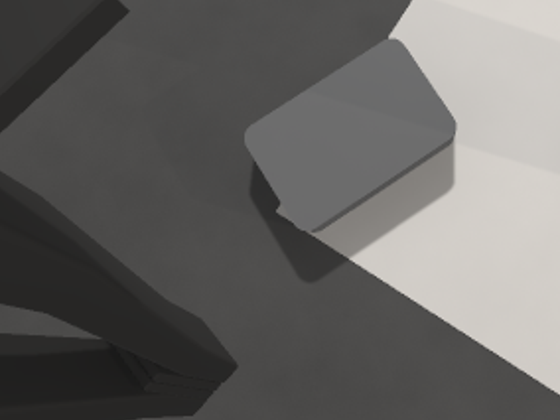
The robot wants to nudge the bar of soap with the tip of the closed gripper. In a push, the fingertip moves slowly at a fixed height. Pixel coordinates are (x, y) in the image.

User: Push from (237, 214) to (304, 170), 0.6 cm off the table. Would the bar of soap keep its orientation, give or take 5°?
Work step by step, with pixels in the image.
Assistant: In the image, it goes mostly right.
The center of mass is at (352, 135).
The push's line passes through the center of mass.
Pushing right, through the center of mass, slides it with almost no turn.
Answer: Yes.
